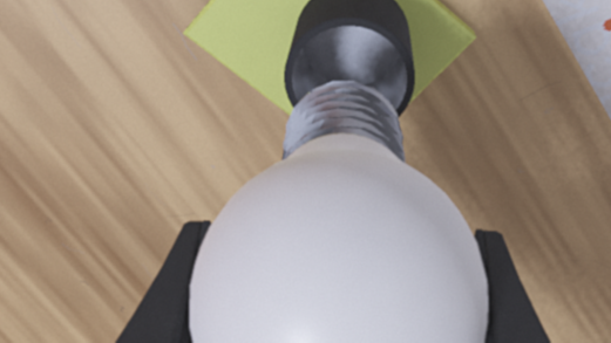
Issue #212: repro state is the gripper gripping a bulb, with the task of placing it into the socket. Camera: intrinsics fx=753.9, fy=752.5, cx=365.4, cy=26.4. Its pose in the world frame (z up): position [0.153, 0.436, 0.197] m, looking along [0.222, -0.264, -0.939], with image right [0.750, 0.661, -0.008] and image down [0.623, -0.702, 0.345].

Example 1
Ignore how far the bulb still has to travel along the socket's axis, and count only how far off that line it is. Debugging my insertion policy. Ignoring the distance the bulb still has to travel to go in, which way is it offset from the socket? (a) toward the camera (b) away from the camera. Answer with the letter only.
b
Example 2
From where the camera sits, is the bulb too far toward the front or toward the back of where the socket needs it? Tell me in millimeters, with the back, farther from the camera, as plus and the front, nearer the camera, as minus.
+7 mm
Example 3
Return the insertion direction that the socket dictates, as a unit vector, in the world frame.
[0.00, 0.00, -1.00]
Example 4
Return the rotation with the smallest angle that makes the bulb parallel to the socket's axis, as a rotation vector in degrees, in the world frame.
[1, -1, 0]
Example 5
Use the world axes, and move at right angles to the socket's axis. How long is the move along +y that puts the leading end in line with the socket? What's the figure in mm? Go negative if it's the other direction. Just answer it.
+6
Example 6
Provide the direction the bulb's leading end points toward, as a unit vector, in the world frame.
[-0.01, -0.02, -1.00]
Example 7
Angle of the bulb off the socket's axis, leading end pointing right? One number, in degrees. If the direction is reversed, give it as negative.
-1
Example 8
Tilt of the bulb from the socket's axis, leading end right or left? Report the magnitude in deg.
Left, 1°
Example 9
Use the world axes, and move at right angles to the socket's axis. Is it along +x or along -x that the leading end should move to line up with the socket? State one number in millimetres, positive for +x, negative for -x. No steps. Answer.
-4
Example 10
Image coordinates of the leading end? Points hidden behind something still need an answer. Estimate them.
[344, 130]
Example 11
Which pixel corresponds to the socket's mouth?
[349, 80]
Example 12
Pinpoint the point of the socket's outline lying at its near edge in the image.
[353, 26]
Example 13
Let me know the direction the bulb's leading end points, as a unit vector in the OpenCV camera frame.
[-0.01, -0.34, 0.94]
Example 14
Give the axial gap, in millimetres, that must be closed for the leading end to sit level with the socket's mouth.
12 mm
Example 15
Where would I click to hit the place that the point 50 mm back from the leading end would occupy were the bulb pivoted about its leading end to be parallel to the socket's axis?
[333, 278]
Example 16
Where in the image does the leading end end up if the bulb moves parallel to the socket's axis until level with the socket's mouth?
[346, 107]
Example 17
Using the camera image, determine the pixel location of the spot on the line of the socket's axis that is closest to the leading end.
[347, 101]
